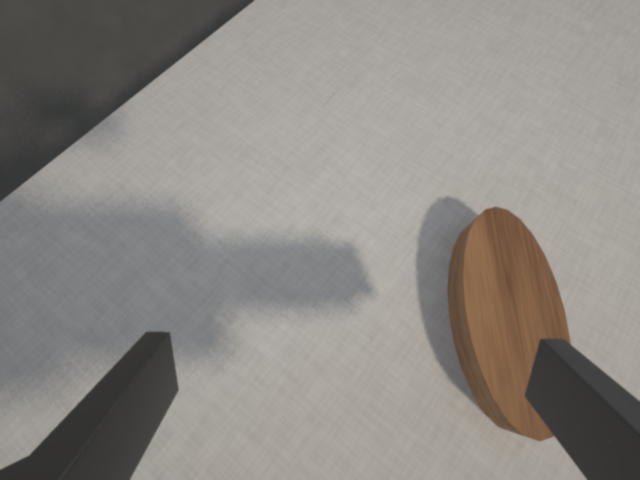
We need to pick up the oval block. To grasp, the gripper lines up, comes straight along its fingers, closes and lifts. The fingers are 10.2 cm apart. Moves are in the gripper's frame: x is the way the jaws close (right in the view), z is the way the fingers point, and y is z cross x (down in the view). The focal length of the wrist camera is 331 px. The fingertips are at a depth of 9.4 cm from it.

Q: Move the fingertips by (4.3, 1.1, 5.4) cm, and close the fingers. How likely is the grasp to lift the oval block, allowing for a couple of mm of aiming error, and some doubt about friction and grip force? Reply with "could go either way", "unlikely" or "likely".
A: could go either way
